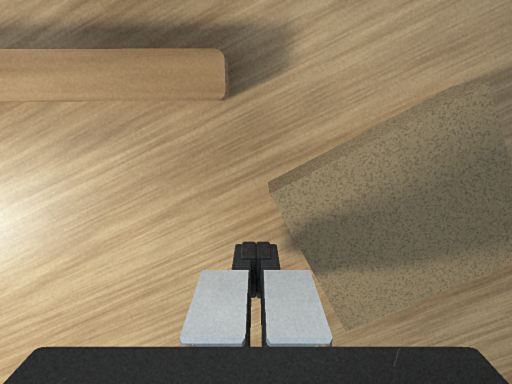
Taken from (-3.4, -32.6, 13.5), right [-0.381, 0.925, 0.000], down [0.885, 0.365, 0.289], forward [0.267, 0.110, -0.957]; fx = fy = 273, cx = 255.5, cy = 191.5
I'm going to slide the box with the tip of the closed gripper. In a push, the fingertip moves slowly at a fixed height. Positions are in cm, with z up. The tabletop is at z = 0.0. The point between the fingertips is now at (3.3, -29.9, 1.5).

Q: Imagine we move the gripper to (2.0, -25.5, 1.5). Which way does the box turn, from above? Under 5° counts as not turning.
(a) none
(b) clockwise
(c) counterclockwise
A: c
